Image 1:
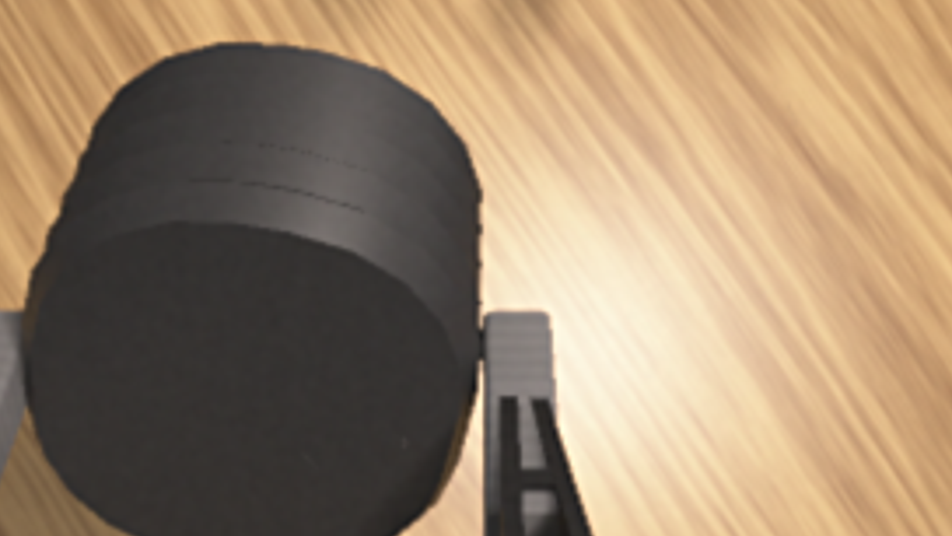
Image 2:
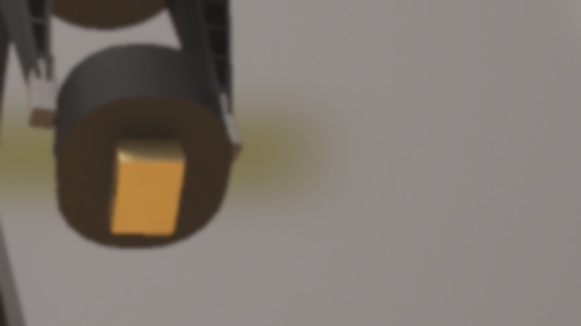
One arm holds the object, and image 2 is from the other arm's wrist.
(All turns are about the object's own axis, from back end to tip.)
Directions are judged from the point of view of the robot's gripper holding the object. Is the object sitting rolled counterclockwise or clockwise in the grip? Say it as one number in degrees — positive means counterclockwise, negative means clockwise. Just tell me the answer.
-12

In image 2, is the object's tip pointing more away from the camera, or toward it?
toward

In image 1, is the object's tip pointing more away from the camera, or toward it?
away
